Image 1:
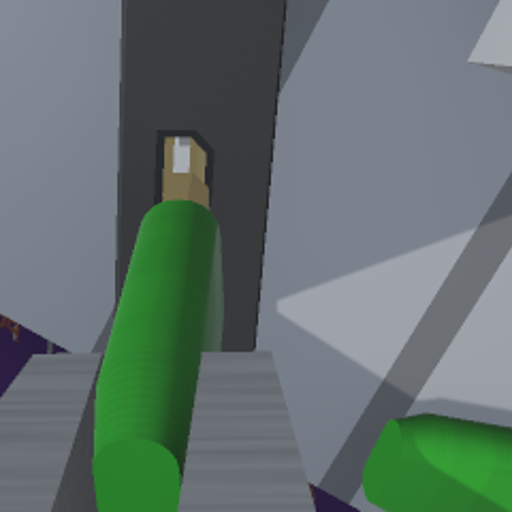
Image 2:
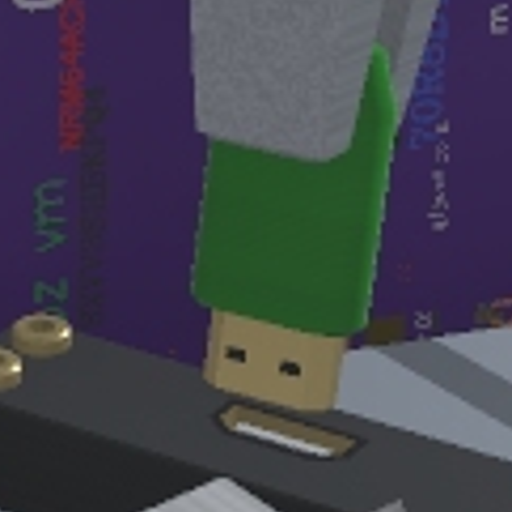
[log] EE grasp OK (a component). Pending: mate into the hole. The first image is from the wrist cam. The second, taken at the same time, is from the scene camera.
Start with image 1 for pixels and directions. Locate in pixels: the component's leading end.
(192,220)

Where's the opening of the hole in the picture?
(183,188)

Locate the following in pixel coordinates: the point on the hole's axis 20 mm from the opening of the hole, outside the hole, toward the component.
(196,299)

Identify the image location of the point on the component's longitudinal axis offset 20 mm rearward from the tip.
(170,341)

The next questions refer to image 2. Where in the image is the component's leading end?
(265,395)

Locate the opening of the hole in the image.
(283,432)

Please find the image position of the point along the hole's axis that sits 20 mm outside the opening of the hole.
(290,259)

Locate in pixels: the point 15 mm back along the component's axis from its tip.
(284,257)

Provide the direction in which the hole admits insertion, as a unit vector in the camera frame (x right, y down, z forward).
[-0.01, 0.90, 0.43]

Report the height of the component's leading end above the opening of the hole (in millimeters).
4.3

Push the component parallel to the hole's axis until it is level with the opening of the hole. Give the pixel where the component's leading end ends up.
(264,431)

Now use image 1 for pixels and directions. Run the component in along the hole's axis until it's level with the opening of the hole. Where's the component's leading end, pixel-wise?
(189,199)

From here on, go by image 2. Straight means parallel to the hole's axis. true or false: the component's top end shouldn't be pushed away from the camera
true

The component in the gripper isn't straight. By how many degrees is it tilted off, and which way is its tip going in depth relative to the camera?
9°, tip toward the camera

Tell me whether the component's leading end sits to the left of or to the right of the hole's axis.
Left

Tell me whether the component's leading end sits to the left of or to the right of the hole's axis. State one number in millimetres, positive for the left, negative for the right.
2.0

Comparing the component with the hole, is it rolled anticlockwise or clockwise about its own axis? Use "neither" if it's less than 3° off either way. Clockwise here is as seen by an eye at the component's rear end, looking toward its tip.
Anticlockwise

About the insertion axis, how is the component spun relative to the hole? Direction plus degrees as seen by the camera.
CCW 6°

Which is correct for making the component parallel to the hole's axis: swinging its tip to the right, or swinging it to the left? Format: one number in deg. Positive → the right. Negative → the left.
6

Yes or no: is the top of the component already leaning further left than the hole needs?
no
